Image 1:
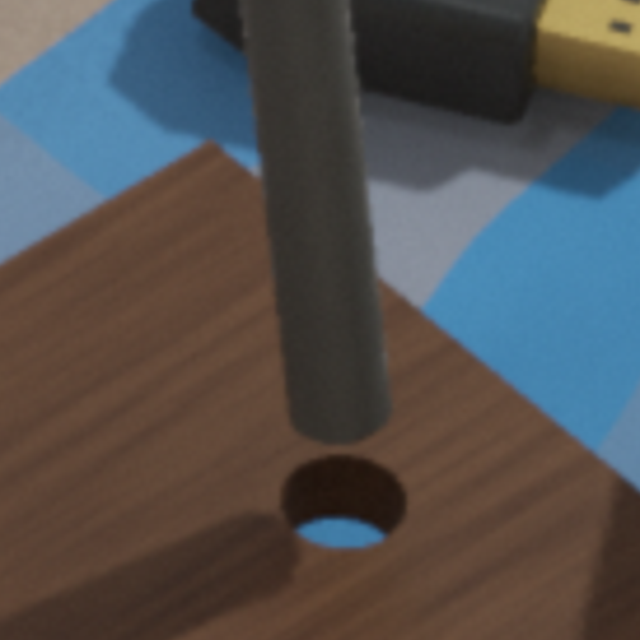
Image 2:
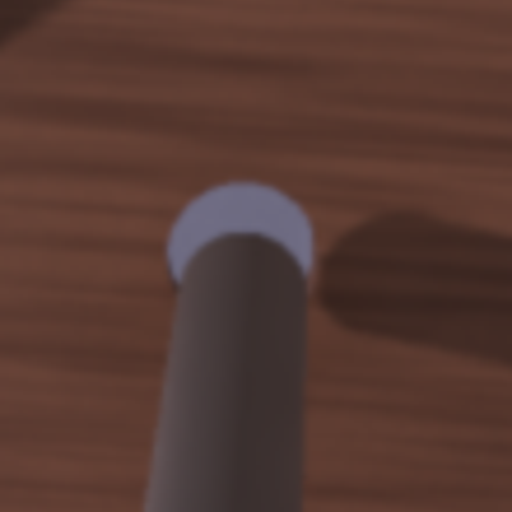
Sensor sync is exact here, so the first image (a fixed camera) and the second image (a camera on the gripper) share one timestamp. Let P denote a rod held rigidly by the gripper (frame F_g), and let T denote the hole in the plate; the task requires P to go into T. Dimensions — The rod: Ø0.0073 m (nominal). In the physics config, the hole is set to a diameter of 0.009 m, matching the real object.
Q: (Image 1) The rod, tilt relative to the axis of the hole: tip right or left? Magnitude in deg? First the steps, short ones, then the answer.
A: Tip at [341, 423]
30 mm back along its center line: [300, 61]
If it were straight, that would be at [365, 119]
The difference has a component of 69.6 px left
At about 14.79 px/mm, that's 69.6 / 14.79 = 4.7 mm
Its tail end leans asin(4.7 / 30) = 9° that way, so its tip points right
Answer: 9° right

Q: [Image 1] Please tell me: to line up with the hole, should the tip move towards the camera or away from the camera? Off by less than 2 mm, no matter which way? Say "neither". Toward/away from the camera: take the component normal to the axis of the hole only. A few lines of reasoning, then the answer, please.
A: Tip at [341, 423], hole at [343, 500]
Gap along the axis ≈ 7.3 mm
Pushed straight in, it lands at [336, 494]
Its miss has a component of 6.3 px away from the camera
Scale that way ≈ 10.32 px/mm
Offset = 6.3 / 10.32 = 0.6 mm
Answer: neither

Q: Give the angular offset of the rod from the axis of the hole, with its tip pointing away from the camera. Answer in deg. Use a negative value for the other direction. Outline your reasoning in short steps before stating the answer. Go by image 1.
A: If it were straight, the rod would be seen about 44° from end-on
It's seen about 56° from end-on
Its tail end leans 56 - 44 = 12° away from the camera, so its tip points towards the camera
Answer: -12

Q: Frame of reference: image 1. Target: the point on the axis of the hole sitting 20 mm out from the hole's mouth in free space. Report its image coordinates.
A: [359, 303]

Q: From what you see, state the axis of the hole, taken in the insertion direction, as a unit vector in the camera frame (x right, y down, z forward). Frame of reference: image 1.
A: [-0.07, 0.69, 0.72]

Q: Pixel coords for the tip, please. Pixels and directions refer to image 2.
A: [243, 286]

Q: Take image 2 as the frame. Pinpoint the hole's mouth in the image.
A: [242, 259]

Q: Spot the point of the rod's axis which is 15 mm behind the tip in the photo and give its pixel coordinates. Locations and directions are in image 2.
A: [234, 393]

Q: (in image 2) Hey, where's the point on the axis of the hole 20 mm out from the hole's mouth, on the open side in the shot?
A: [251, 299]

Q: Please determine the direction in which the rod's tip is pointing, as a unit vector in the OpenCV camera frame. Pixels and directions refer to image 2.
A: [0.05, -0.36, 0.93]

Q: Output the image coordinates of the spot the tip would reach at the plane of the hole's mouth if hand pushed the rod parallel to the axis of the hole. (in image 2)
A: [241, 272]

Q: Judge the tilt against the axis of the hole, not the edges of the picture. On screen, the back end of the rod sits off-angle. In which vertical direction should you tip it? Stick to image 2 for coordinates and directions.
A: Up

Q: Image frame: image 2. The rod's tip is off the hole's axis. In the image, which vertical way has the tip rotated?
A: Up
